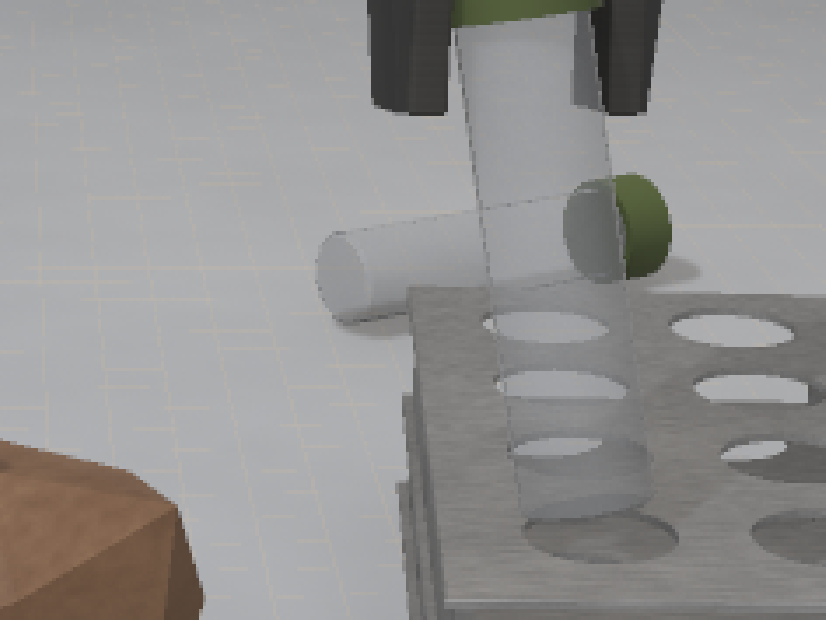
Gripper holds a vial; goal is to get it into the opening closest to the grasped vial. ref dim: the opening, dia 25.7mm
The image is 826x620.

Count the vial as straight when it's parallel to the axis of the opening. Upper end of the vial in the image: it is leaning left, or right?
left

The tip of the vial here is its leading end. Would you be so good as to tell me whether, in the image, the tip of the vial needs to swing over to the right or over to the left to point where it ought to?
It needs to swing 11° over to the left.

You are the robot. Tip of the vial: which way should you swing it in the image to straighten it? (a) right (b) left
b

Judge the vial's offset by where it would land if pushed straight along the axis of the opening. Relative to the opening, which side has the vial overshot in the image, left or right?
Left

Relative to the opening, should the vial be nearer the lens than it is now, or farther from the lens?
Nearer

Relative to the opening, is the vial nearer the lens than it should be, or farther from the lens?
Farther

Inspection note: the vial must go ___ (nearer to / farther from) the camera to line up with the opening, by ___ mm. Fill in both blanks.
Nearer to, 5 mm

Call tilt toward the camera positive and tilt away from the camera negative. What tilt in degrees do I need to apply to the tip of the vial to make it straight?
-9°

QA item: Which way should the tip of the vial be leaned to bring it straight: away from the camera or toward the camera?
The tip should be leaned 9° away from the camera.
